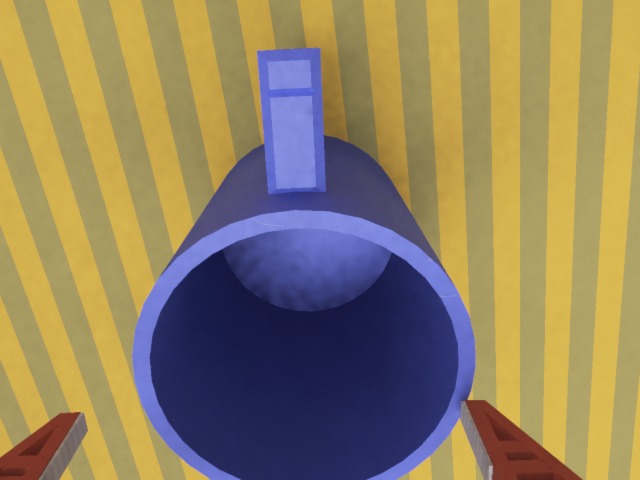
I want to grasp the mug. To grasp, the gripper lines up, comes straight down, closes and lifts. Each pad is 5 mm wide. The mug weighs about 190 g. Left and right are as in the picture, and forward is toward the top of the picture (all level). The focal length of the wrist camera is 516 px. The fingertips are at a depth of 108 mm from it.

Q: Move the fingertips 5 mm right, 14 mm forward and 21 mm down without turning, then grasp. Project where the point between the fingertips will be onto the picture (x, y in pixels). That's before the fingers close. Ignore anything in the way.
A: (298, 307)

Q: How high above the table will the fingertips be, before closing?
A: 70 mm

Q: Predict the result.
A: It's held firmly, and lifts cleanly.

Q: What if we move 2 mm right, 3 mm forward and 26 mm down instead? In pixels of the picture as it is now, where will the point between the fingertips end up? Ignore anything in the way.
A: (286, 338)

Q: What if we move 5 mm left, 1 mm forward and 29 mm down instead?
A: (260, 338)
